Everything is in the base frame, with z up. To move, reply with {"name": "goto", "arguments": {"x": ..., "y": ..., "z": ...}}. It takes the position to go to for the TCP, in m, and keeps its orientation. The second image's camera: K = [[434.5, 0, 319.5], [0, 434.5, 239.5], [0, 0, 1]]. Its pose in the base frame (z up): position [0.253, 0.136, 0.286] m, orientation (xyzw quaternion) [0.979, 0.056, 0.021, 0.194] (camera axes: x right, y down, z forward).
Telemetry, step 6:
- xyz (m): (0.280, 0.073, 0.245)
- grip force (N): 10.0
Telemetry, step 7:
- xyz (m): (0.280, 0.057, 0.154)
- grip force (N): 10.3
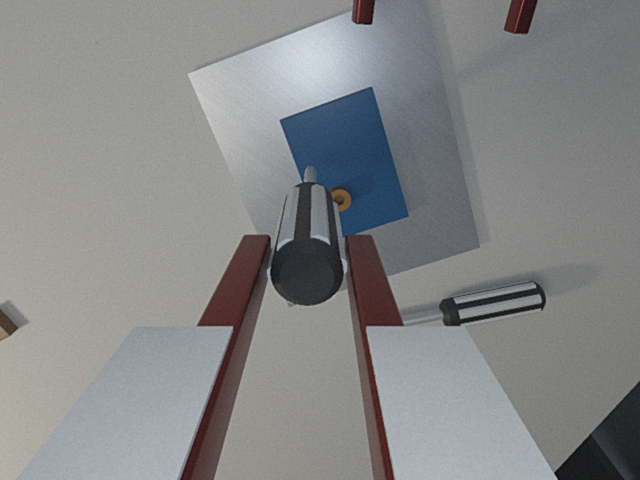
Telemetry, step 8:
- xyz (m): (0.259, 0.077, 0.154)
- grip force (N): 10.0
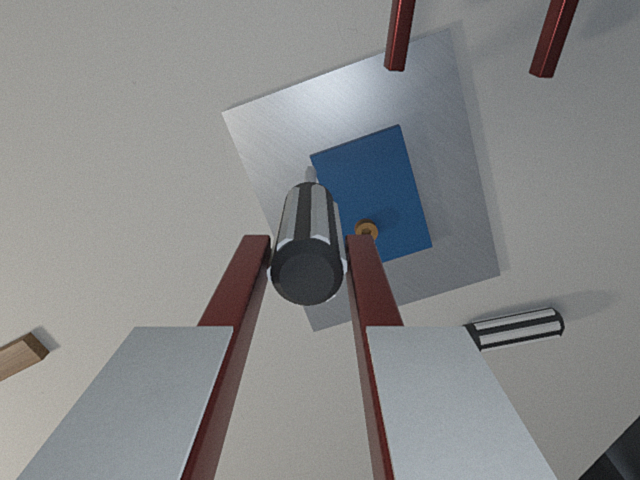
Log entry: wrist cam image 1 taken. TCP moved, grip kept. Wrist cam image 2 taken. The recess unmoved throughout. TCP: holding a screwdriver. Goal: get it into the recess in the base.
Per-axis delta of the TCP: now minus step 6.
(-0.021, 0.004, -0.091)
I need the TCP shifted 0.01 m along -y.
{"name": "goto", "arguments": {"x": 0.259, "y": 0.067, "z": 0.154}}
